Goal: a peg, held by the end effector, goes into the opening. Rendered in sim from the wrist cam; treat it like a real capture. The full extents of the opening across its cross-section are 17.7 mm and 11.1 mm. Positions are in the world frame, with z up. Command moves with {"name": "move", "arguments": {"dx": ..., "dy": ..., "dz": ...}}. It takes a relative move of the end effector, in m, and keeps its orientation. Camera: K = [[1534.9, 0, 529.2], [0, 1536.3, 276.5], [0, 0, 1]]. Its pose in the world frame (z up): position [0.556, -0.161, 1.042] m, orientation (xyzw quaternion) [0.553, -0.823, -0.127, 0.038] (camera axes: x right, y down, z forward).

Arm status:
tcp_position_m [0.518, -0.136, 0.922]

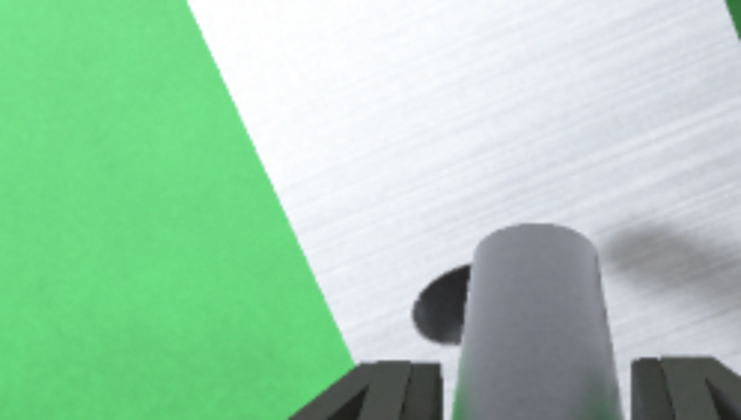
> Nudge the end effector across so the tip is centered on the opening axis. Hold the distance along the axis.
{"name": "move", "arguments": {"dx": -0.008, "dy": 0.015, "dz": 0.000}}
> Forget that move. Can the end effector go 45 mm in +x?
{"name": "move", "arguments": {"dx": 0.045, "dy": 0.000, "dz": 0.000}}
